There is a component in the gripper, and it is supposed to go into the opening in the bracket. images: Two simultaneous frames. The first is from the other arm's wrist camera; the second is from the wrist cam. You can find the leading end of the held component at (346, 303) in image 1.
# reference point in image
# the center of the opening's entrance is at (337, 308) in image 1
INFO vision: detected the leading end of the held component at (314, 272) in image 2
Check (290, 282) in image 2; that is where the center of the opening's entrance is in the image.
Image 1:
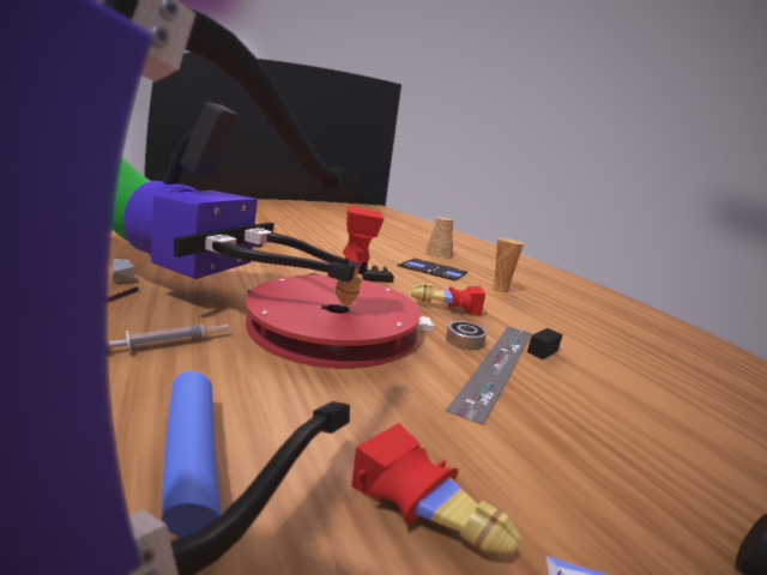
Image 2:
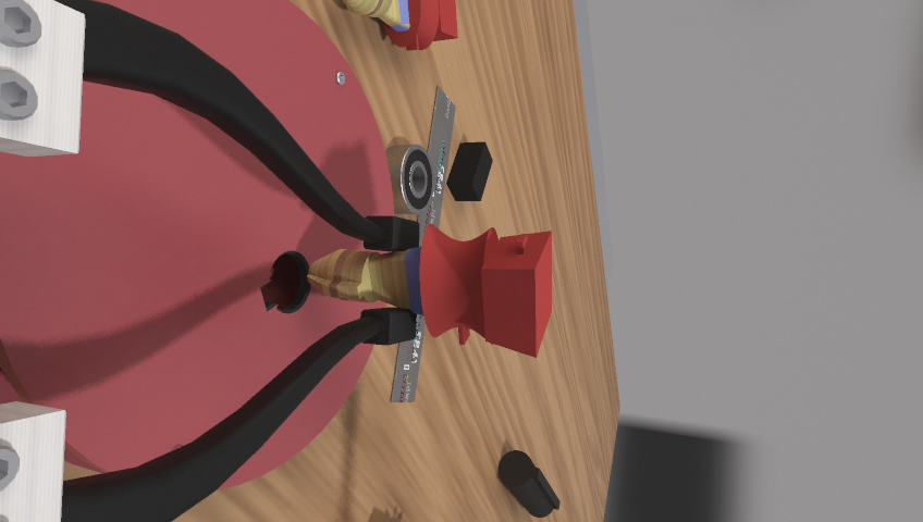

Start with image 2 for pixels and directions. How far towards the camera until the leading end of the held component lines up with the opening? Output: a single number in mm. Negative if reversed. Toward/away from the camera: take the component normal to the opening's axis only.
+5.2

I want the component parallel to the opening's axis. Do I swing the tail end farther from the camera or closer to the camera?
Closer

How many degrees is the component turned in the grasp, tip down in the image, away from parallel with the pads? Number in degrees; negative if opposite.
-3

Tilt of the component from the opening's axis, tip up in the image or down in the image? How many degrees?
1° up
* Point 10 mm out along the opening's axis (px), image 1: (338, 295)
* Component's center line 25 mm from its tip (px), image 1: (352, 271)
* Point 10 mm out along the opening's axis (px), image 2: (318, 284)
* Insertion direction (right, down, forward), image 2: [-0.92, -0.04, 0.40]
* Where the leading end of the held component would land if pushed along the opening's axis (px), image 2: (303, 271)
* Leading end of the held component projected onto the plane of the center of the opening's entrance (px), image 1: (345, 309)

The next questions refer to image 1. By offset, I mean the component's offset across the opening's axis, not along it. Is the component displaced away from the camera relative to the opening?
Yes

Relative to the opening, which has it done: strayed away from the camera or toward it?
away

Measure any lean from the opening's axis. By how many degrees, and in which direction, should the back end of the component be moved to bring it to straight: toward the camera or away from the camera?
4°, away from the camera

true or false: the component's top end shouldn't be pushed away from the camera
false
